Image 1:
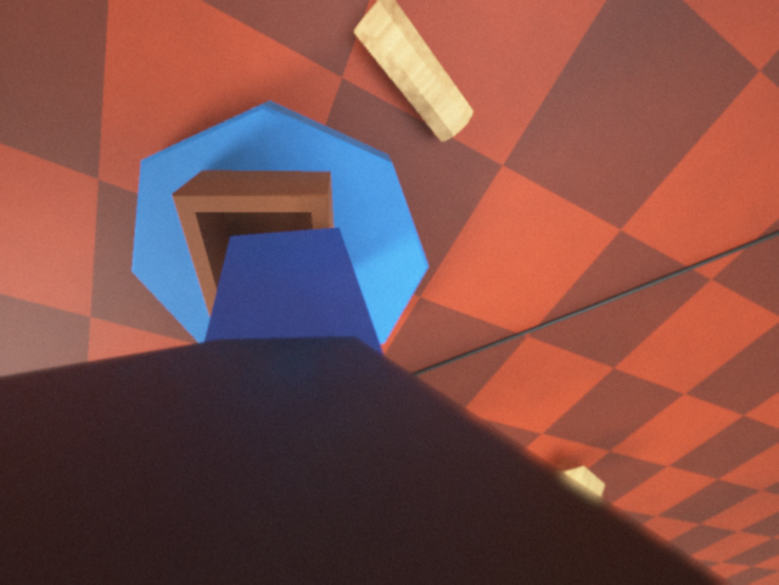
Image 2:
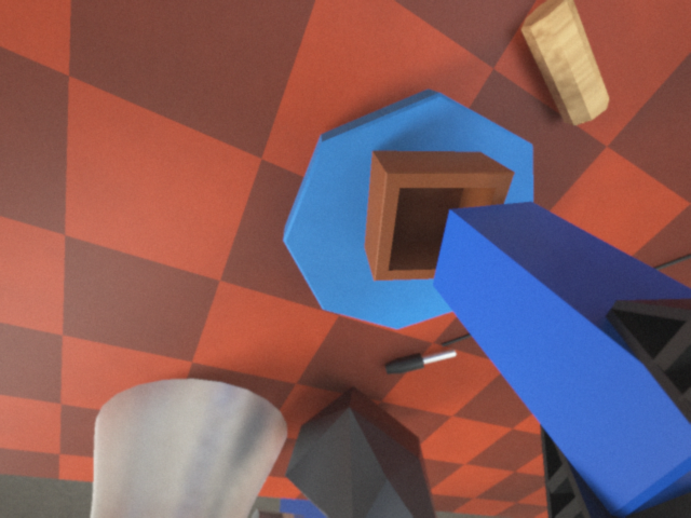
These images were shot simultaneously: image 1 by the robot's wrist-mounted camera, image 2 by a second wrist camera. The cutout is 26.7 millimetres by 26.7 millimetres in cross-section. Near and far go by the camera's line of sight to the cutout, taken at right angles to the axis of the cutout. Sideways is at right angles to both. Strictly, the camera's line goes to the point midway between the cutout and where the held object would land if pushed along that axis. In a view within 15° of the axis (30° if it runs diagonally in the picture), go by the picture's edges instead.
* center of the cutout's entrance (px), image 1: (263, 261)
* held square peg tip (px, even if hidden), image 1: (293, 275)
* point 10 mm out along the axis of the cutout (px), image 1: (254, 282)
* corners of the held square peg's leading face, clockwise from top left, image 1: (235, 237), (335, 229), (340, 306), (254, 317)
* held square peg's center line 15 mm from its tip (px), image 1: (295, 311)
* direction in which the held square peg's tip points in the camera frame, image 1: [-0.25, -0.55, 0.80]
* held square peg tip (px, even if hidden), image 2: (477, 243)
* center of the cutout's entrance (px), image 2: (438, 231)
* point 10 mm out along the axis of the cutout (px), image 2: (451, 250)
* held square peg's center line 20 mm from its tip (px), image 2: (530, 288)
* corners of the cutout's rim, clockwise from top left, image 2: (399, 187), (496, 187), (470, 268), (388, 270)
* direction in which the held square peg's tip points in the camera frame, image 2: [-0.25, -0.55, 0.80]
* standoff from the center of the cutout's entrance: 7.3 mm
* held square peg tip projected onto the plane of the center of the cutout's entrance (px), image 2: (466, 231)
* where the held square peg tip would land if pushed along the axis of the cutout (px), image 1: (296, 261)

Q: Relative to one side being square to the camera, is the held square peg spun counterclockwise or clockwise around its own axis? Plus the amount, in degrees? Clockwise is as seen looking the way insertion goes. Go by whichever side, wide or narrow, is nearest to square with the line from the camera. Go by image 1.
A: 4° counterclockwise

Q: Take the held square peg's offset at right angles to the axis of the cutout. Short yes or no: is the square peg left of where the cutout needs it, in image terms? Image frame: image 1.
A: No

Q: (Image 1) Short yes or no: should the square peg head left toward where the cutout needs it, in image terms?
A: Yes

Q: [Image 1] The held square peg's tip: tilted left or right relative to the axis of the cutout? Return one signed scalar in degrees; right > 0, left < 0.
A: -8

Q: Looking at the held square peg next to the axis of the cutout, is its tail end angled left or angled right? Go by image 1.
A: right

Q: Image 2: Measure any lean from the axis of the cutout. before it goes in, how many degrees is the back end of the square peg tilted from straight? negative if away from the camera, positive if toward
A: -6°

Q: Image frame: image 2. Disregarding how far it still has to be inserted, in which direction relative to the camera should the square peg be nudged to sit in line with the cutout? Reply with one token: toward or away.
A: toward
